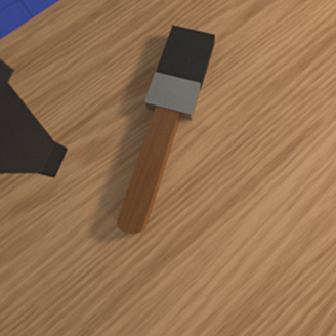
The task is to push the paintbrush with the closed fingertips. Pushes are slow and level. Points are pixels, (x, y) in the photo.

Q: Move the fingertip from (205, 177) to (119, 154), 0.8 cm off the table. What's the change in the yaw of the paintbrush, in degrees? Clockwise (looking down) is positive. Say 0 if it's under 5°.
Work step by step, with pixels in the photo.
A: In the photo, it goes mostly left.
The center of mass is at (169, 110).
The push's line passes below the center of mass.
Pushing left, below the center of mass, turns it clockwise.
Answer: 29
